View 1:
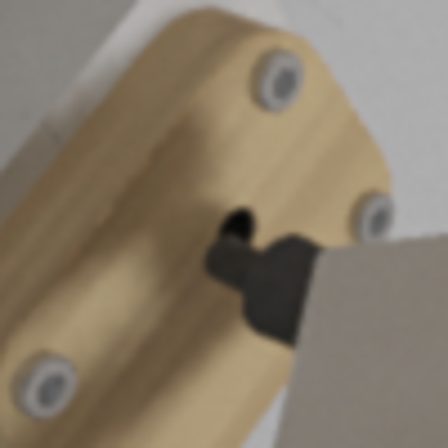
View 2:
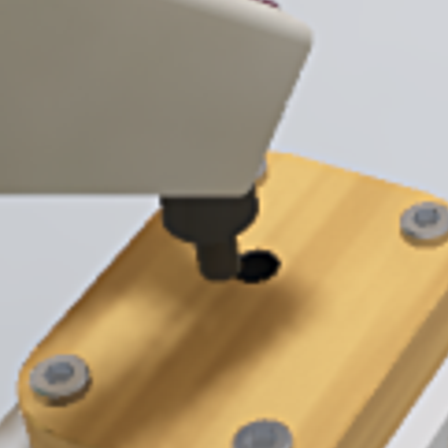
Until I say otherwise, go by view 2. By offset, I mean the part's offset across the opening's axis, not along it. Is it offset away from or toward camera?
Toward

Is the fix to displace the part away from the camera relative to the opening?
Yes

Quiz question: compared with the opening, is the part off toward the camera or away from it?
Toward it

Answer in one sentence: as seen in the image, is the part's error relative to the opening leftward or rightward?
Its error is leftward.
